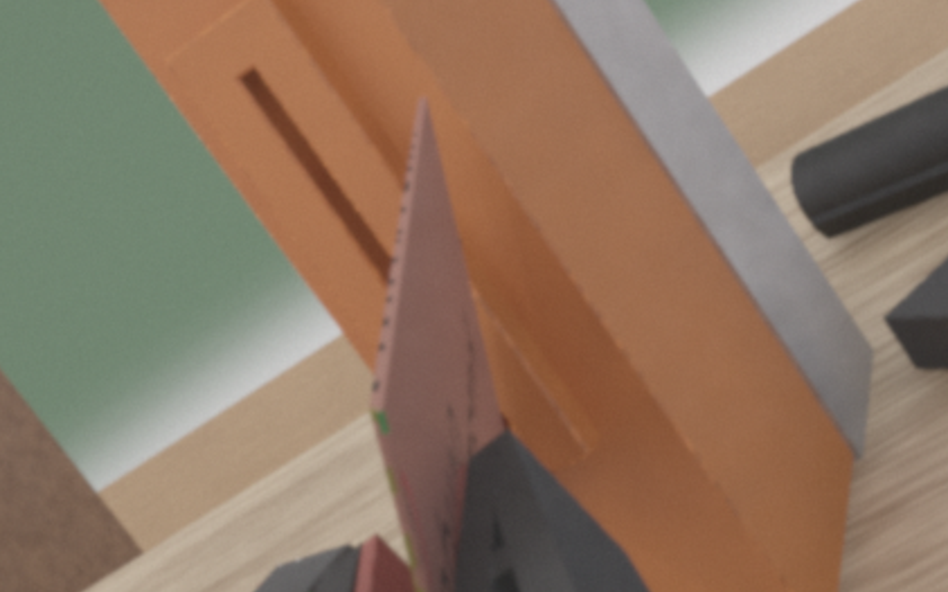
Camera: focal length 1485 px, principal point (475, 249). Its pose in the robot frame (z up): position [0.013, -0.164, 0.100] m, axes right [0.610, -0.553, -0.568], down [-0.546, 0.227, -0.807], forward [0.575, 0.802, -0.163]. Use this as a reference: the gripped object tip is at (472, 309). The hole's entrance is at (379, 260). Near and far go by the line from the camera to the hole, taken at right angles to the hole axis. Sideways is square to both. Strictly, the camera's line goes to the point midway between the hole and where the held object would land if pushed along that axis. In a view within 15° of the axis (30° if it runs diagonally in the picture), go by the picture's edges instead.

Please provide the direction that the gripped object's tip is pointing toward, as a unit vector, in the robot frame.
[0.72, 0.69, 0.10]
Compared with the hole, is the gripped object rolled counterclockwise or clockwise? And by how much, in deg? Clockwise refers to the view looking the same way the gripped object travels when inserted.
23° clockwise
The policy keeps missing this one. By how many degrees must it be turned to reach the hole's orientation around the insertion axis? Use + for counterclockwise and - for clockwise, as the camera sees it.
23°
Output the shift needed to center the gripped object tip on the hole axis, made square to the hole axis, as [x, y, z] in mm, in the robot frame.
[-3.5, 6.7, 10.9]
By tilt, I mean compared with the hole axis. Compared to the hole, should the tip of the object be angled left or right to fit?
Right.
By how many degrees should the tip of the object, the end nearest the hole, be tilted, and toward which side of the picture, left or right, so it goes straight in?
11° to the right
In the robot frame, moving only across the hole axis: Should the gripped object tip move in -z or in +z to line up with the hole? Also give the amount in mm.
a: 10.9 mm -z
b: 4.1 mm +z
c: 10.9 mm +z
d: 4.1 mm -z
c
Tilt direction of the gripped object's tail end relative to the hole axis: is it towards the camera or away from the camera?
Towards
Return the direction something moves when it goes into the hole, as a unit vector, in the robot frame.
[0.89, 0.47, 0.00]
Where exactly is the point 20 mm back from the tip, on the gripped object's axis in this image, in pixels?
(472, 375)
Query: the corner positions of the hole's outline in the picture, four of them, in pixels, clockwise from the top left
(237, 79), (253, 68), (515, 433), (498, 442)
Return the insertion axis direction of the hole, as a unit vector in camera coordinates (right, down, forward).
[0.28, -0.38, 0.88]
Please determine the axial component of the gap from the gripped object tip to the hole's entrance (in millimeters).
1.7
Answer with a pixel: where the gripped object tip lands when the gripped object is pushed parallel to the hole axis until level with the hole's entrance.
(476, 304)
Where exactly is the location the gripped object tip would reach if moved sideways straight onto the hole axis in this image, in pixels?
(374, 265)
